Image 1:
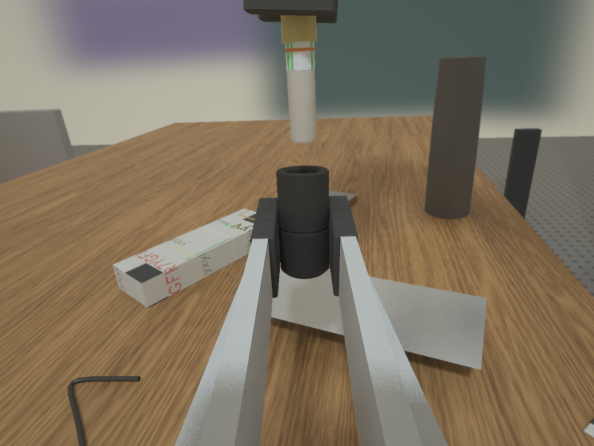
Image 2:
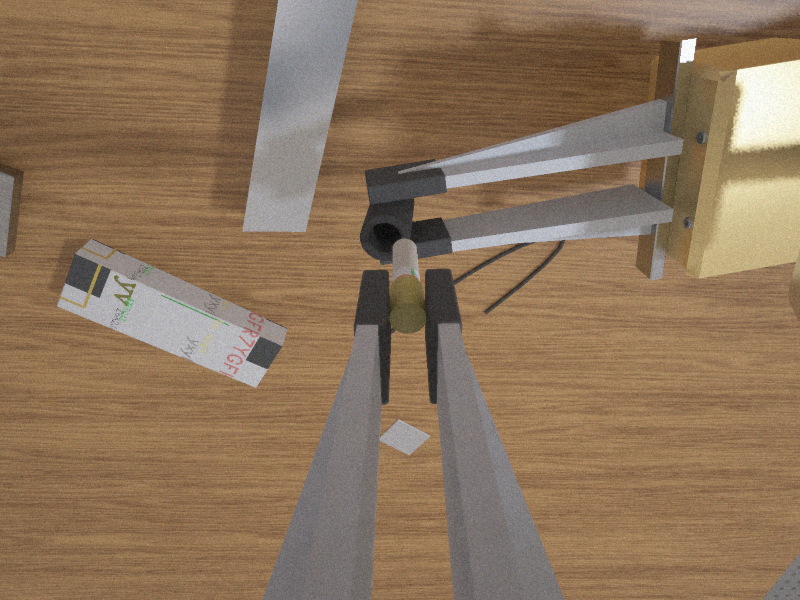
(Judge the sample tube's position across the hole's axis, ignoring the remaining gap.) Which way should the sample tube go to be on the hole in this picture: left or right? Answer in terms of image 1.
left
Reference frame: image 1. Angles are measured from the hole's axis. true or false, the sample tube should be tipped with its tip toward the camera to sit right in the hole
true
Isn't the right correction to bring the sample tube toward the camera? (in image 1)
No
